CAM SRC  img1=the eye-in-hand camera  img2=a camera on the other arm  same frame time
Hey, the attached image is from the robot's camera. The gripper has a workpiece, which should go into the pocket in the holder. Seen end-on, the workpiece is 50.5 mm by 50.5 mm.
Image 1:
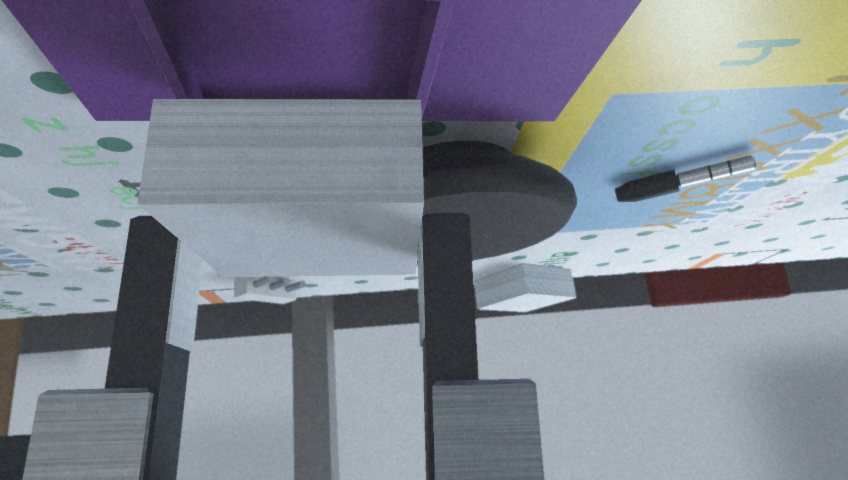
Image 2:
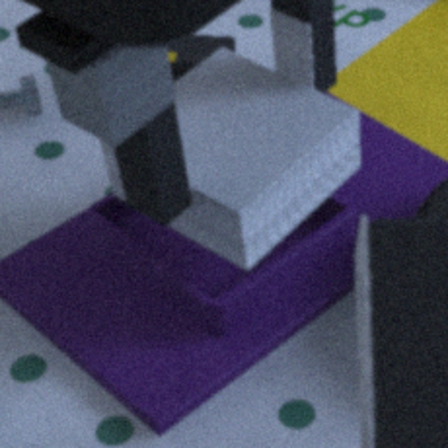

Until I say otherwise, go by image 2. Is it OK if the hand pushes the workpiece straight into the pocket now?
No. Swing the workpiece's rear end 3° to the right and 2° away from the viewer, pivoting on its leading end. Roll it 6° clockwise, as seen from its rear end. Shift the workpiece 5.5 mm to the left and 6.2 mm away from the viewer. Then guide it straight in.
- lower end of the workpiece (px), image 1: (309, 159)
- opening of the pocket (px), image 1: (304, 81)
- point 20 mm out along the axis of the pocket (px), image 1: (306, 160)
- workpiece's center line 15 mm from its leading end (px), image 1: (306, 219)
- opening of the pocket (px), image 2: (221, 208)
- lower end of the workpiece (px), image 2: (238, 181)
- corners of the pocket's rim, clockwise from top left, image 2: (94, 209), (227, 130), (347, 207), (214, 300)
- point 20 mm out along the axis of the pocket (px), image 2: (216, 157)
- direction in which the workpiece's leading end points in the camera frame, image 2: [0.02, 0.67, 0.74]
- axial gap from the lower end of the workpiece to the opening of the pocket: 15.5 mm
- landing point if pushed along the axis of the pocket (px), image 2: (240, 221)
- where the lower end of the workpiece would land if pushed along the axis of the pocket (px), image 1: (307, 101)
